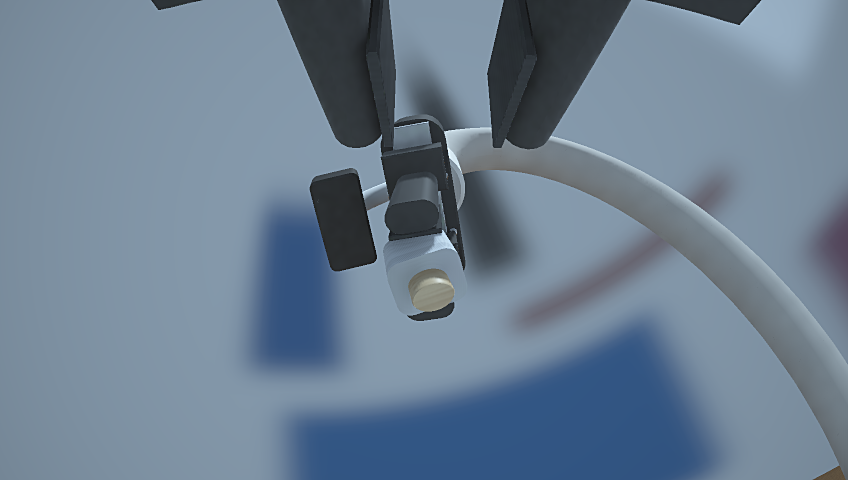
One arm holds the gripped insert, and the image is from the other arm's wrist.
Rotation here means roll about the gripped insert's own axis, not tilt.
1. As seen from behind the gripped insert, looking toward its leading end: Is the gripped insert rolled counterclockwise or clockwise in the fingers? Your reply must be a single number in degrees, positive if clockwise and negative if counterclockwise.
6
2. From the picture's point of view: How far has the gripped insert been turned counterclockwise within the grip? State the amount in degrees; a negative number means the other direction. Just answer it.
6
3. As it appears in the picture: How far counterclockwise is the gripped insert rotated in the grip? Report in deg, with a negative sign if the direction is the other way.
6
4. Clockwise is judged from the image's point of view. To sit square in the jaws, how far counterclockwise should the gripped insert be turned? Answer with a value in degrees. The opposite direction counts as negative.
-6
